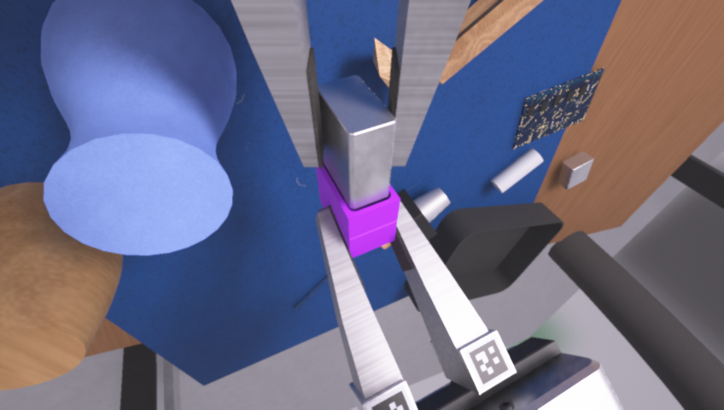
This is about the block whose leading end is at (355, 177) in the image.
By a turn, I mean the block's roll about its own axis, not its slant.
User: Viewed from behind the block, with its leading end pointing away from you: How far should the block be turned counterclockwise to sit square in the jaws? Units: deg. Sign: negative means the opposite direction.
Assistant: -25

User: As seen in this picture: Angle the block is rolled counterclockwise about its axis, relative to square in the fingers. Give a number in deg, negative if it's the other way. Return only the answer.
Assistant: +25
